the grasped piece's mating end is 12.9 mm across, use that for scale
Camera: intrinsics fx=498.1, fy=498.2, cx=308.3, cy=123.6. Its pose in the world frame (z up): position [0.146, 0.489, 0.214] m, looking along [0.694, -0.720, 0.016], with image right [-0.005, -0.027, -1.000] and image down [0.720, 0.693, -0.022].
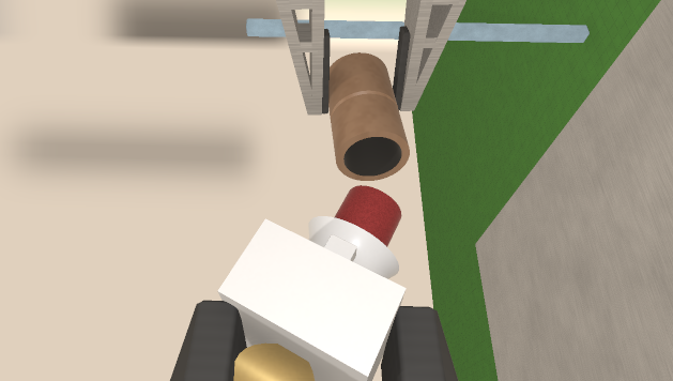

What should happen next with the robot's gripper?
Swing the grasped piece's tail end 33.2° right, pivoting on its tip. Move the grasped piece 1.4 mm right and 1.3 mm closer to the camera. Then guide it straight in.
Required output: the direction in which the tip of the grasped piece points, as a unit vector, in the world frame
[-0.13, -0.88, -0.46]
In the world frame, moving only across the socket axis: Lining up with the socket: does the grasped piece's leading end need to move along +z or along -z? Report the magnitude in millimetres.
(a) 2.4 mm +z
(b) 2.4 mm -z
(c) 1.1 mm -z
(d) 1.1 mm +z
c
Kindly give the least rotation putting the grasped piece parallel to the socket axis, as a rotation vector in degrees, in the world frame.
[-32, 1, 8]
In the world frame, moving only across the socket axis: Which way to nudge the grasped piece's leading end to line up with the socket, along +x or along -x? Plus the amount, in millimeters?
-x, 1.5 mm
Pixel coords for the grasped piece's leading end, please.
(375, 203)
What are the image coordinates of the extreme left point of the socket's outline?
(344, 162)
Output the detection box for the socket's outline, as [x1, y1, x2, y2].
[343, 136, 401, 176]
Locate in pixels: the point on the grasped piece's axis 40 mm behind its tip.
(284, 376)
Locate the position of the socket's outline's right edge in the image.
(401, 151)
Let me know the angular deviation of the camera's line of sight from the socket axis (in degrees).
48.9°
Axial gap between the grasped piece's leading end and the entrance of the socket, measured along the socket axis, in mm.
12.4 mm
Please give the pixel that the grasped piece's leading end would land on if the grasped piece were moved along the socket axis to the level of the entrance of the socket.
(367, 161)
